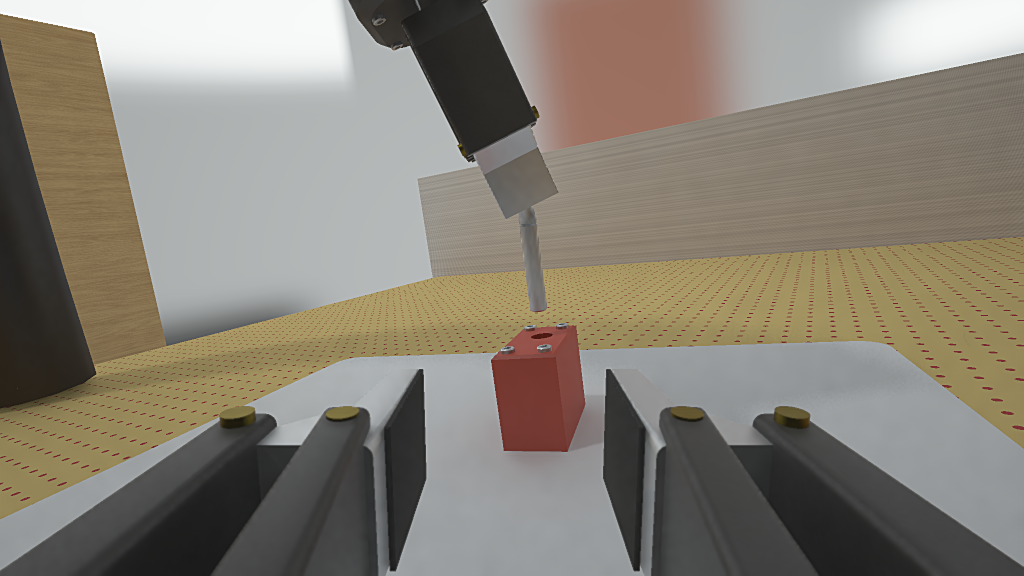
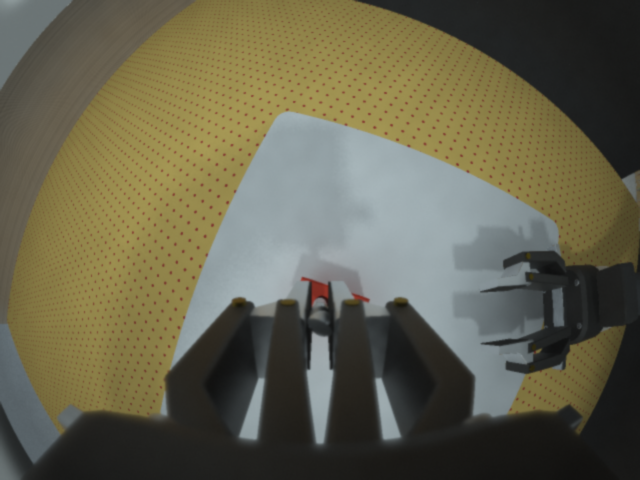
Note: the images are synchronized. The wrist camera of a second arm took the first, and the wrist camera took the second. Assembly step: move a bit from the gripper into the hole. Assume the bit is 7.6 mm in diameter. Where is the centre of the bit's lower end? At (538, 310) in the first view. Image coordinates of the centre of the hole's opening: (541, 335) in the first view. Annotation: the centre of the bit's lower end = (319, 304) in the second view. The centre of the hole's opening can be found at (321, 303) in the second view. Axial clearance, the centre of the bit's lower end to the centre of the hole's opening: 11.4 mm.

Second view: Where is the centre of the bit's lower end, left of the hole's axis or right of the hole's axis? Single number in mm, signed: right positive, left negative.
-0.4

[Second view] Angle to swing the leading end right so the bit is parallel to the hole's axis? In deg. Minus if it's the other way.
4

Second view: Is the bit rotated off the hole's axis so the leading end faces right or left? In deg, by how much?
4 deg left
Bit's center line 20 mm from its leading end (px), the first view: (533, 265)
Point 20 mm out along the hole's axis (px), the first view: (536, 291)
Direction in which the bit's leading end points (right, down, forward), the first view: [0.13, 0.97, 0.20]
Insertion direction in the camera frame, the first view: [0.13, 0.98, 0.13]
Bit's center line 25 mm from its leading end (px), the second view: (319, 307)
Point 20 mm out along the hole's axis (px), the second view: (319, 305)
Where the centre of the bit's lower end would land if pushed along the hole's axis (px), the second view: (321, 302)
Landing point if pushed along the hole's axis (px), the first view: (542, 335)

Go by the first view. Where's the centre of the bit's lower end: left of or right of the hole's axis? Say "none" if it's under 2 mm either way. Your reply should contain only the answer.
none
